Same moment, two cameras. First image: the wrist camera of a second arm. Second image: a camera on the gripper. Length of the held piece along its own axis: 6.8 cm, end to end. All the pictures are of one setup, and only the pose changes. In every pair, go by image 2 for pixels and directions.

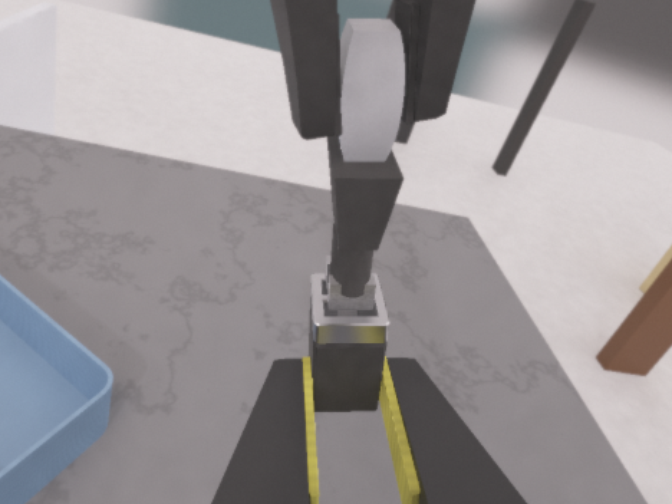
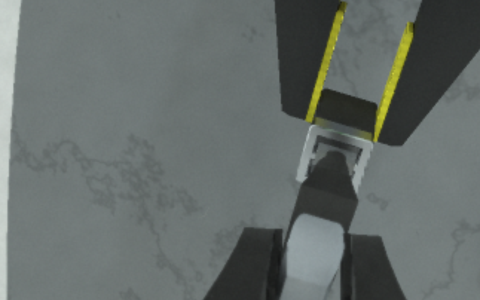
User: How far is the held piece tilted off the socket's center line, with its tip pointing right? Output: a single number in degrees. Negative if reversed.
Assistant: 0.3
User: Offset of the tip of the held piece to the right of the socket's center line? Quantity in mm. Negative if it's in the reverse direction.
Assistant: 0.0
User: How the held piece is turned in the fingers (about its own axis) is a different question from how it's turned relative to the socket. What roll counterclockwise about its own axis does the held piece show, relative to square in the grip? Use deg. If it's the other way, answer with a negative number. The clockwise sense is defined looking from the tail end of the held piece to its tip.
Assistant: -11.8
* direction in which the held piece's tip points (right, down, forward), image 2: [0.10, -0.47, 0.88]

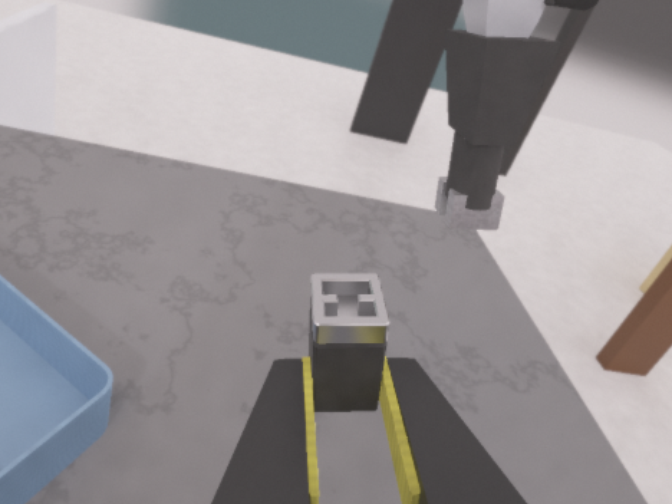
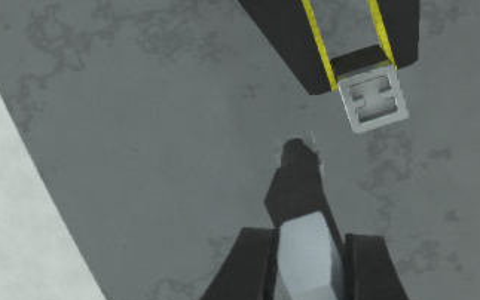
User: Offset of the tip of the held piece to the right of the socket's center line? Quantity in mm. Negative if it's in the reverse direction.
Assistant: -25.6
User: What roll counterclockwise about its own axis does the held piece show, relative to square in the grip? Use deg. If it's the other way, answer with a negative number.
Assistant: 21.6
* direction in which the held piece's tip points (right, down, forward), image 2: [-0.09, -0.55, 0.83]

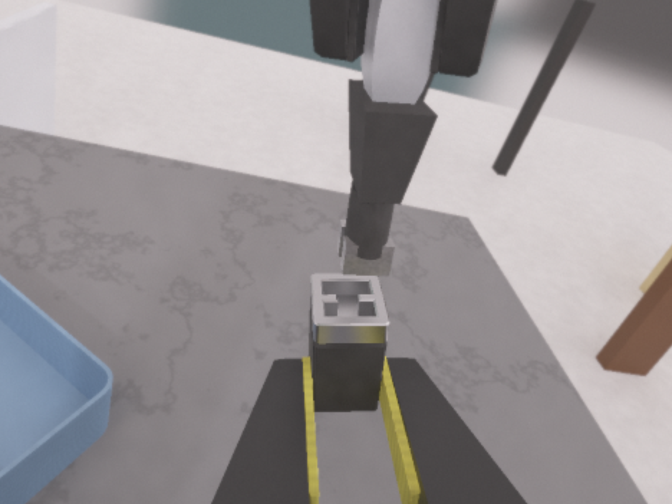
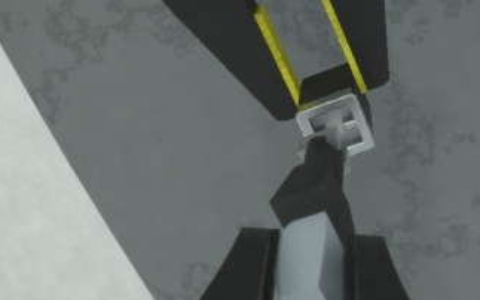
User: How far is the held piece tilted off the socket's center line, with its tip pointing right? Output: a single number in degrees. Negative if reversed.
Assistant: 1.9
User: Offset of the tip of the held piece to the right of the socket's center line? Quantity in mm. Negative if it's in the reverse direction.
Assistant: -2.6
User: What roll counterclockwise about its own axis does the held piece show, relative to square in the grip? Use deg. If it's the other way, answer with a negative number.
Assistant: 26.7
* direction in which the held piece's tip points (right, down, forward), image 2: [0.05, -0.56, 0.82]

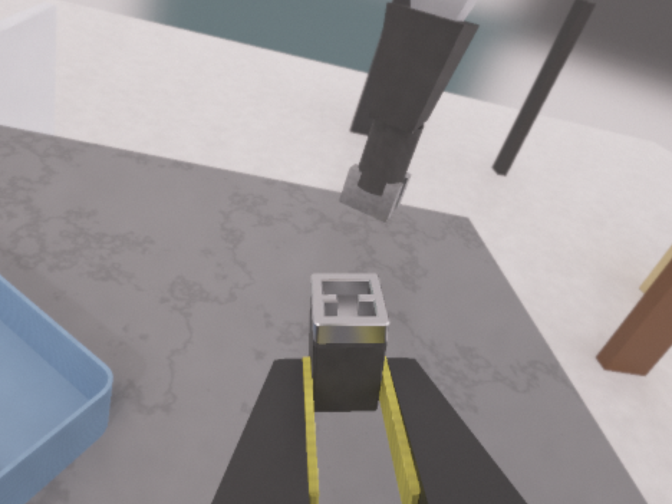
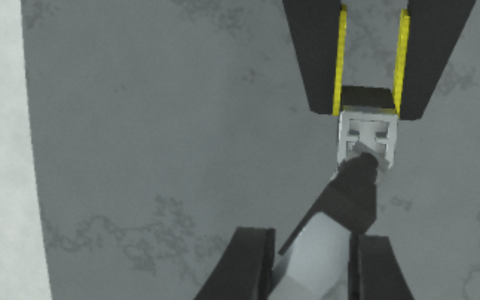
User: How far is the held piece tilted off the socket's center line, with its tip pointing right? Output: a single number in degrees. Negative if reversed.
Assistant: 14.7
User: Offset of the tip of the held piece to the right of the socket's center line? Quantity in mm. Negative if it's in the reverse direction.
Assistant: -1.9
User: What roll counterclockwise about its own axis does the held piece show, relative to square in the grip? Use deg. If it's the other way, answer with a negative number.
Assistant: -28.1
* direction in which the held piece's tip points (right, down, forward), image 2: [0.26, -0.47, 0.85]

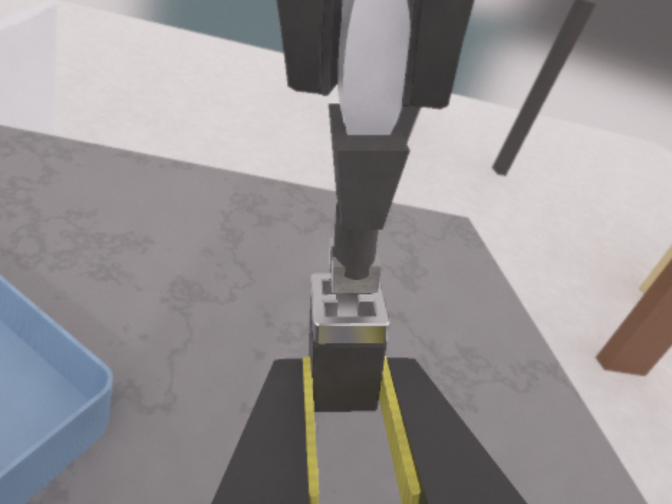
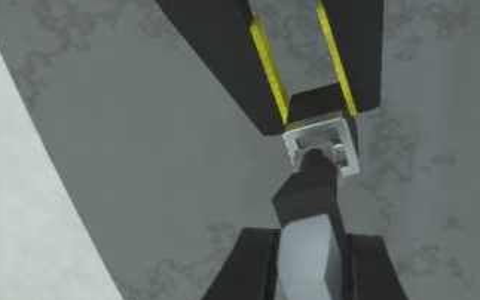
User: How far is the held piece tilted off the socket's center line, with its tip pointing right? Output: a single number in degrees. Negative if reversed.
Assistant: -0.1
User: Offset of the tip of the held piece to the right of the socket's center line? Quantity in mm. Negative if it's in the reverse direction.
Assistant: -0.6
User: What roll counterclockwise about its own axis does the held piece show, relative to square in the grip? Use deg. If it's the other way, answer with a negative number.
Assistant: 20.0
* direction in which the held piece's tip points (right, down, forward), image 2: [0.01, -0.48, 0.88]

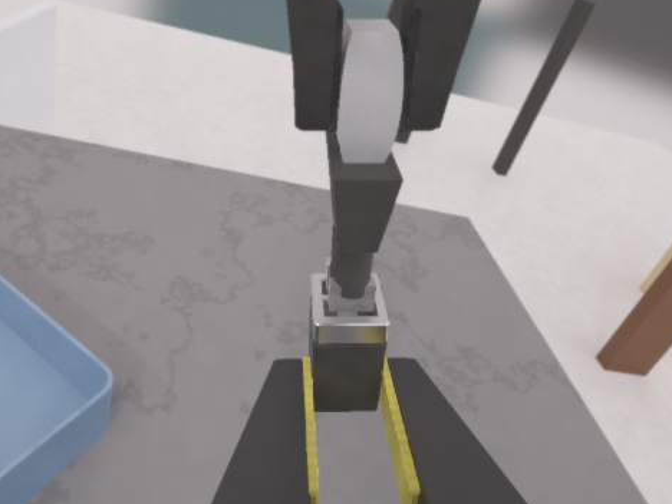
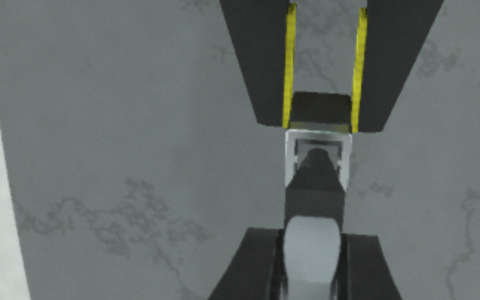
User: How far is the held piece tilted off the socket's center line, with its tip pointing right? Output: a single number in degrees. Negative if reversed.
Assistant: 0.0
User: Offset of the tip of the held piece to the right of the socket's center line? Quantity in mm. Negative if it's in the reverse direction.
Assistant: 0.0
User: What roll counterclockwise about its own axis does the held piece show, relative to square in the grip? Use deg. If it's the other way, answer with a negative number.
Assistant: 0.0
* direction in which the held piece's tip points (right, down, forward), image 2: [0.01, -0.48, 0.88]
